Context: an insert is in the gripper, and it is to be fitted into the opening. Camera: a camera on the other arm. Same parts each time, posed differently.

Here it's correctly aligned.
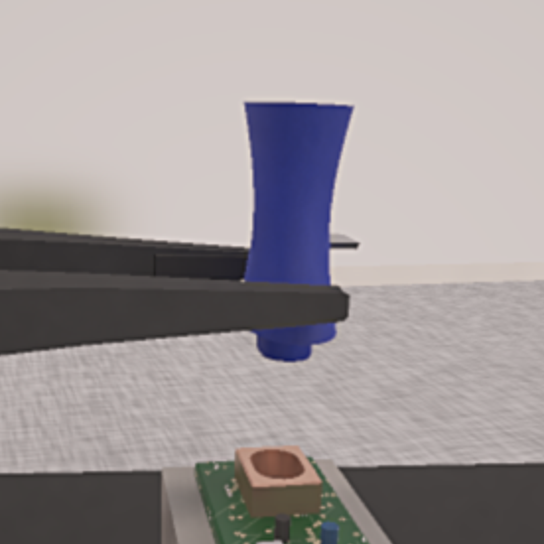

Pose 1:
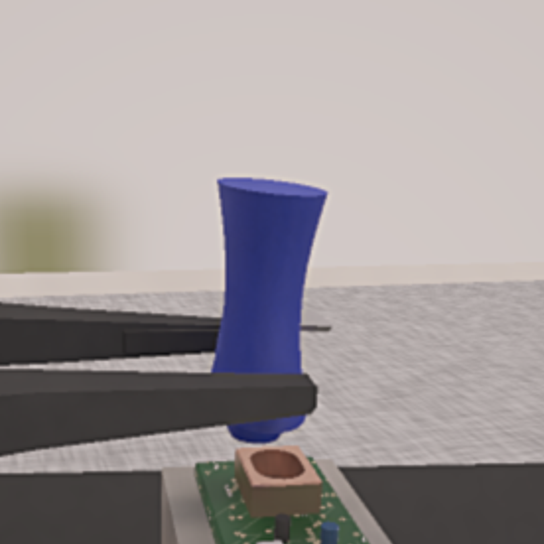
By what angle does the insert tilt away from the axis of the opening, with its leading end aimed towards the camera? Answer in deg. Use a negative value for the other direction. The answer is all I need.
0

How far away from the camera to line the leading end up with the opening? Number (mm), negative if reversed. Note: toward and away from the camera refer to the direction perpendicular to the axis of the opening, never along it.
8.7
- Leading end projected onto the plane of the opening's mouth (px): [250, 479]
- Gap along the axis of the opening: 11.5 mm

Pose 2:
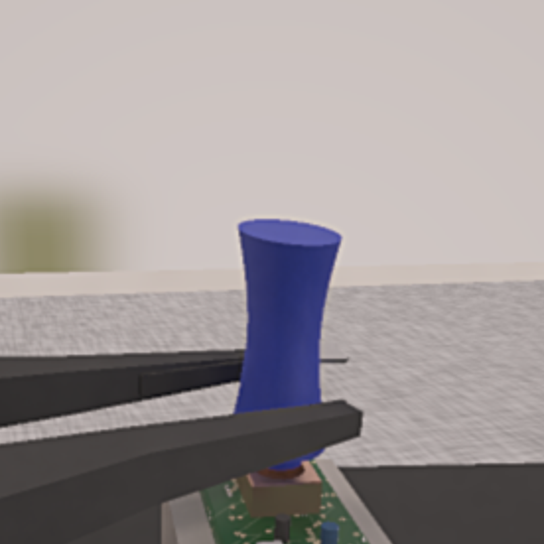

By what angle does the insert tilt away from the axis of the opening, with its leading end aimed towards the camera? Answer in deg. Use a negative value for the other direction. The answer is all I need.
0

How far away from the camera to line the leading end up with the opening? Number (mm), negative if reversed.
0.1
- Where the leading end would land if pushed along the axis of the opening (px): [276, 463]
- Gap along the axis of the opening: 2.0 mm

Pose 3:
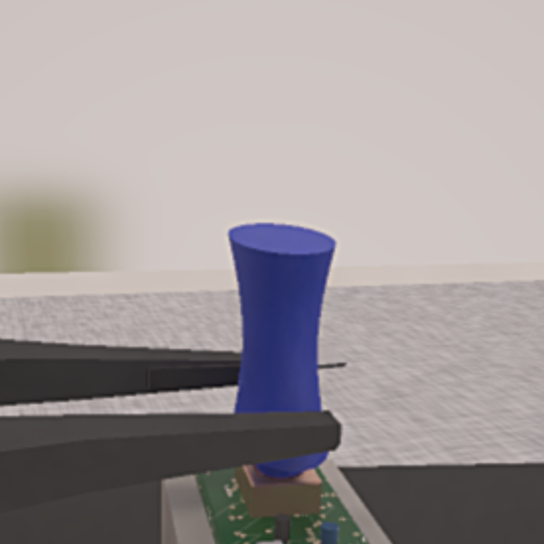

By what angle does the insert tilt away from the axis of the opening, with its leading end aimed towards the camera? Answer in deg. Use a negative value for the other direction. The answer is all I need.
-2

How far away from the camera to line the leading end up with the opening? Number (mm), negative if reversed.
2.0
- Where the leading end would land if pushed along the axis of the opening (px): [277, 467]
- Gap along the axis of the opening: 1.2 mm
